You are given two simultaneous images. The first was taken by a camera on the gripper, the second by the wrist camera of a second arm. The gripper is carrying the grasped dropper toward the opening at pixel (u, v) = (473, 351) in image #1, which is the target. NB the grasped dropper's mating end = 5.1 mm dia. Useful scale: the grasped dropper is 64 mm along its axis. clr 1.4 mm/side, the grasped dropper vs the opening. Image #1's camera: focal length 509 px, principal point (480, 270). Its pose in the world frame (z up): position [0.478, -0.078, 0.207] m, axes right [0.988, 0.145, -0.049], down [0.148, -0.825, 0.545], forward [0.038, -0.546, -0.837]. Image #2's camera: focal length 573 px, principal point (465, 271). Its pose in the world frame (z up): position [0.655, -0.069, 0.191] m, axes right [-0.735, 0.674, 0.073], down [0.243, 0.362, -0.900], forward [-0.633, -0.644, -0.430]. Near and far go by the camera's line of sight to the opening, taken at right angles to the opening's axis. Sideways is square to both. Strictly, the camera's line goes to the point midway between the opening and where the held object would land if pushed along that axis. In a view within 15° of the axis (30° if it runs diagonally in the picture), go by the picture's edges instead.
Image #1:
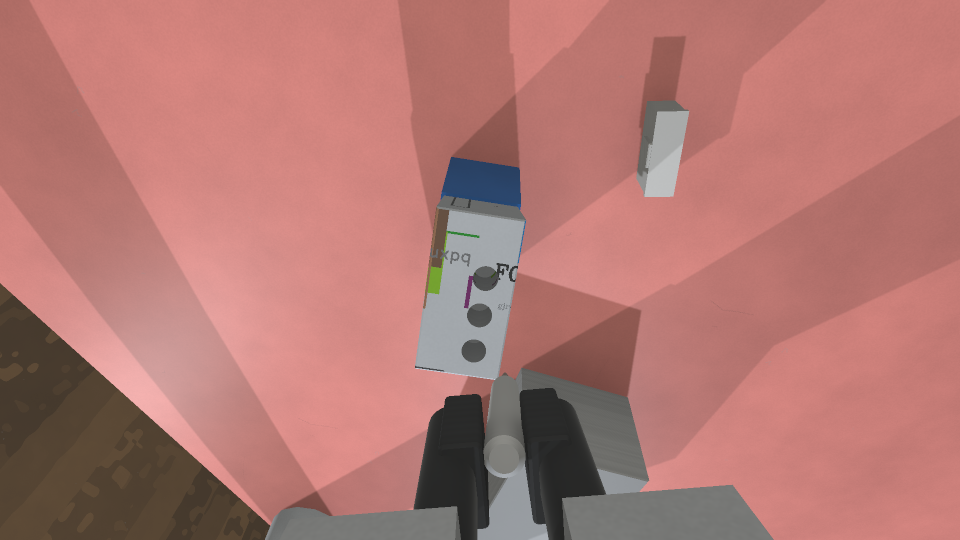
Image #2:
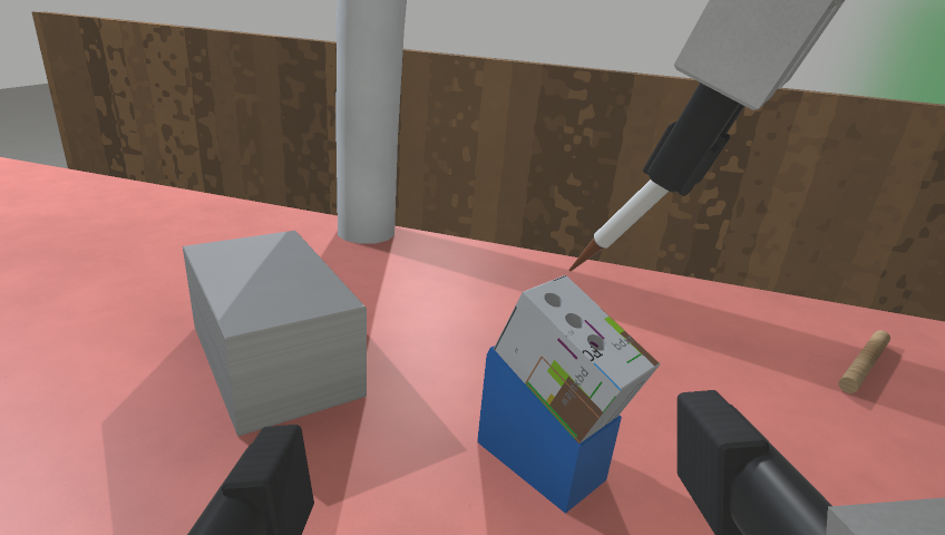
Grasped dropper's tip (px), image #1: (505, 374)
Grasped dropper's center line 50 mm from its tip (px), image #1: (504, 430)
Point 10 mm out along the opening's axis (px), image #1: (473, 363)
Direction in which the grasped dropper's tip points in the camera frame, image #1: [0.05, 0.00, 1.00]
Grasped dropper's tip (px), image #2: (569, 270)
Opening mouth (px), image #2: (553, 299)
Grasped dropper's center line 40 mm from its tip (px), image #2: (646, 197)
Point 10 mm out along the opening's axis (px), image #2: (563, 282)
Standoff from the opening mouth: 22 mm
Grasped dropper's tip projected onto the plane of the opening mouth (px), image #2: (546, 312)
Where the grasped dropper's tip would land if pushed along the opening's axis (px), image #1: (501, 343)
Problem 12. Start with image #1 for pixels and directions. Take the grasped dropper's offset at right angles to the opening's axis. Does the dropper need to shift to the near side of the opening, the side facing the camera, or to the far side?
far
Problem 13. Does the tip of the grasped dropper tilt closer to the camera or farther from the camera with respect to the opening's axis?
Farther
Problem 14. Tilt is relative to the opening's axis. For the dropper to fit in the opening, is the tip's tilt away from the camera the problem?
Yes
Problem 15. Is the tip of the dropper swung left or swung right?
It's swung right.
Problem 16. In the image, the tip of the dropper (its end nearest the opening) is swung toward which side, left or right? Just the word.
right
